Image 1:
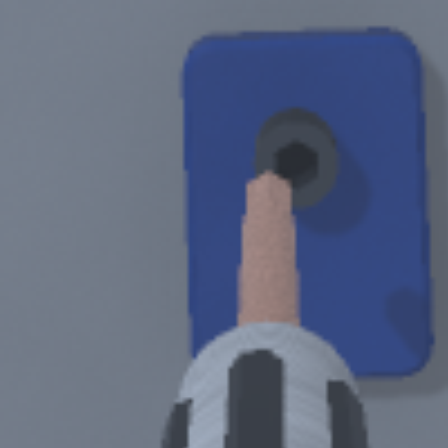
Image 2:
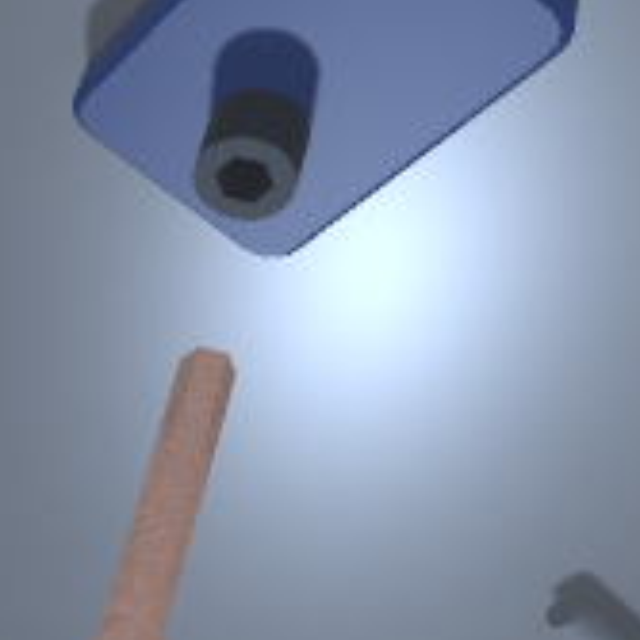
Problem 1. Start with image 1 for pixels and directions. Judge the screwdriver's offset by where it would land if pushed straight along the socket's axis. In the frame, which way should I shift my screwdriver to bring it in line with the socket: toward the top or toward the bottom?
bottom
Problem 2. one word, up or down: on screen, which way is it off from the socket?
up
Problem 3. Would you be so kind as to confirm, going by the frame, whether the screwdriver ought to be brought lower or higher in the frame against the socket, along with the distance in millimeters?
Lower, 1.9 mm
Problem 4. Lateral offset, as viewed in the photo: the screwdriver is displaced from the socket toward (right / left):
Left
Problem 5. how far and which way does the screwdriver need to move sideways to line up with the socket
2.9 mm right
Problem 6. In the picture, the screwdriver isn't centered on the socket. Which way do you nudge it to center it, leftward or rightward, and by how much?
Rightward, 2.9 mm
